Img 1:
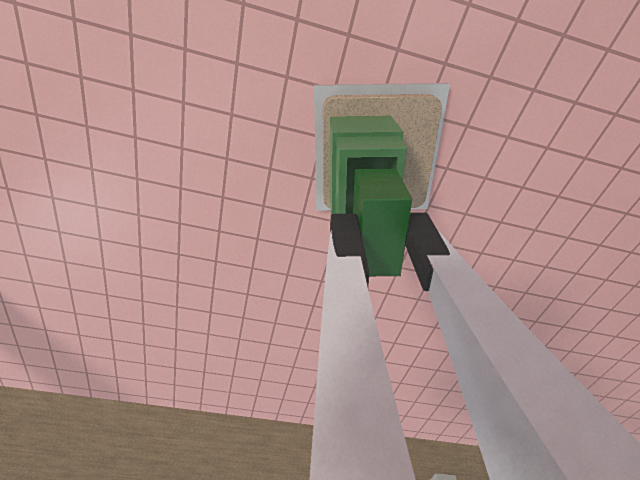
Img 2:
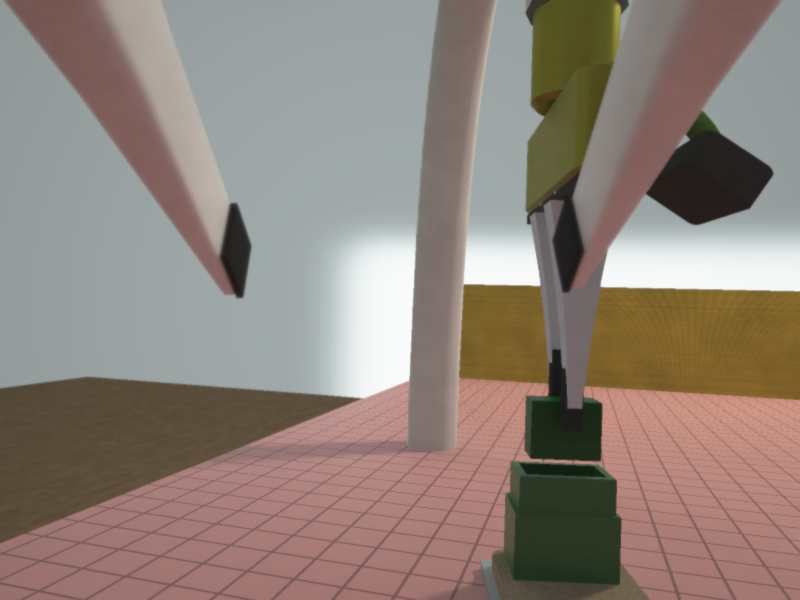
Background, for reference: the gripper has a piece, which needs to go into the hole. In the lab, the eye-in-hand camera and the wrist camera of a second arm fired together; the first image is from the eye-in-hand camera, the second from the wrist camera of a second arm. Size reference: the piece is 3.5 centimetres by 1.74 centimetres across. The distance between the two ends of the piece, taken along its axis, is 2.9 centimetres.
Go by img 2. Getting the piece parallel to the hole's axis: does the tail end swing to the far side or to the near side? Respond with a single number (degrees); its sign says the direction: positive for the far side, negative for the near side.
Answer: 0
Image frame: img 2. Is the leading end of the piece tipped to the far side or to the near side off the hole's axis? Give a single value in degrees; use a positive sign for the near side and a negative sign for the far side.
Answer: 0
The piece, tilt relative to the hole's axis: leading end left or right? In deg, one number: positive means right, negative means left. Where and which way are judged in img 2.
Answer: 0
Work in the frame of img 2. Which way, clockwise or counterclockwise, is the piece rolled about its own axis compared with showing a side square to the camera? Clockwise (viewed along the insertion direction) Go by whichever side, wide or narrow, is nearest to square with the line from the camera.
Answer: counterclockwise
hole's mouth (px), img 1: (369, 198)
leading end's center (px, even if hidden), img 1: (372, 205)
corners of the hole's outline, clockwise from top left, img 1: (347, 157), (397, 156), (388, 233), (344, 234)
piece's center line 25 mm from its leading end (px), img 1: (381, 235)
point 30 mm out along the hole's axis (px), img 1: (379, 231)
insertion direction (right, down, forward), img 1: [-0.01, -0.54, 0.84]
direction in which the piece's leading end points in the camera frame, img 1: [-0.01, -0.54, 0.84]
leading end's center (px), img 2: (561, 456)
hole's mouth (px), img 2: (561, 469)
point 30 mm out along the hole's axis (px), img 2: (563, 411)
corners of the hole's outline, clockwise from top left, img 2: (519, 463), (594, 465), (606, 477), (526, 474)
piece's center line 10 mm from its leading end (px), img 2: (562, 436)
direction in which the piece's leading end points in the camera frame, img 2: [-0.03, 1.00, -0.01]
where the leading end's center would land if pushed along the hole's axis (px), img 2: (561, 470)
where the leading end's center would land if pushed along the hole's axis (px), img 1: (370, 198)
